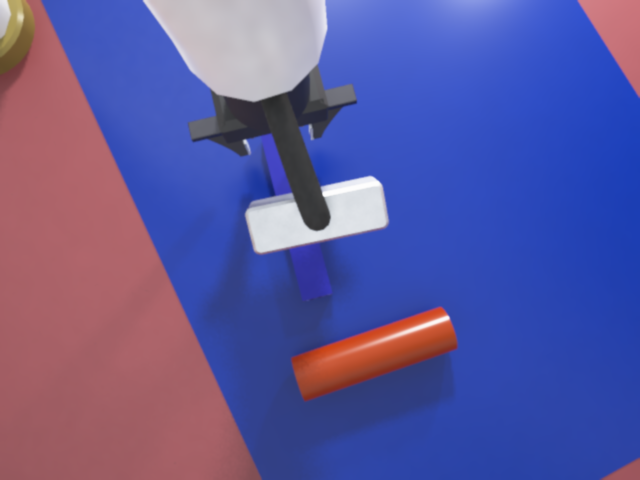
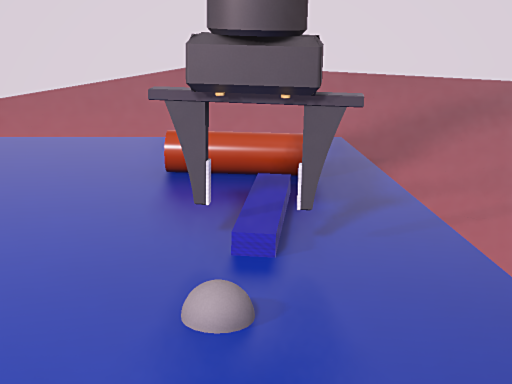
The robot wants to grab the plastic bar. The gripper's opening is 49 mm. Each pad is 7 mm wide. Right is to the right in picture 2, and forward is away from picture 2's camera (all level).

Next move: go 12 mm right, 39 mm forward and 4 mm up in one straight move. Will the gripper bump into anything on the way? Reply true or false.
false
